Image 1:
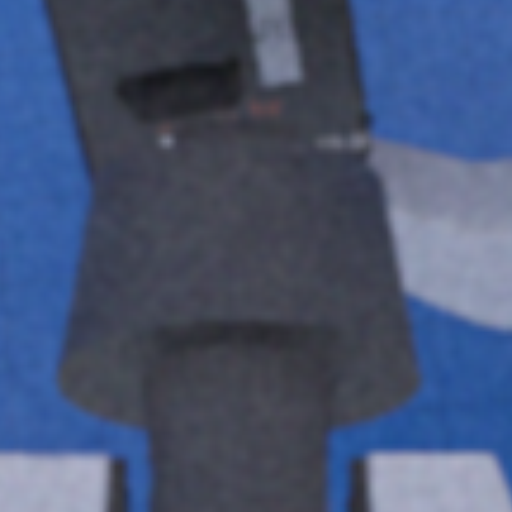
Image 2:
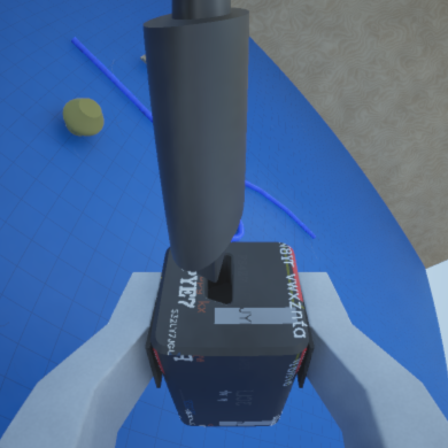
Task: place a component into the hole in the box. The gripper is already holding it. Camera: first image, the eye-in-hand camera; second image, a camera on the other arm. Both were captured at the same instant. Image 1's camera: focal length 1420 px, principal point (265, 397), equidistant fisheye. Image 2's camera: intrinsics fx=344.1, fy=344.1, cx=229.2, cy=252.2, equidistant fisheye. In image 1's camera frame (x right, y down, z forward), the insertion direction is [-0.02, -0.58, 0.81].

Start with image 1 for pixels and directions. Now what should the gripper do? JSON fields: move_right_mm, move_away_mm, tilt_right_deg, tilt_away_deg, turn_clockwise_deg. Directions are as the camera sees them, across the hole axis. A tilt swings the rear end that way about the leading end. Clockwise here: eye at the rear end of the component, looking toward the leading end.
{"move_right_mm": -6.5, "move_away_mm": 0.7, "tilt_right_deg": 0, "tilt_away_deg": 0, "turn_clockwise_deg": -10}
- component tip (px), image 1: (238, 140)
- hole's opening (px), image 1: (184, 94)
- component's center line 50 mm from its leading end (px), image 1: (238, 407)
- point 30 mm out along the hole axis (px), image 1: (173, 212)
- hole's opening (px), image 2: (218, 276)
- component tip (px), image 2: (212, 256)
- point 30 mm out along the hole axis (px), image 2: (215, 171)
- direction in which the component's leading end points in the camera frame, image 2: [0.00, 0.72, 0.70]
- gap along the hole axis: 13.7 mm
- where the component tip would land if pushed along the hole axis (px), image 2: (214, 297)
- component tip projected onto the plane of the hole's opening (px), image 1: (238, 91)
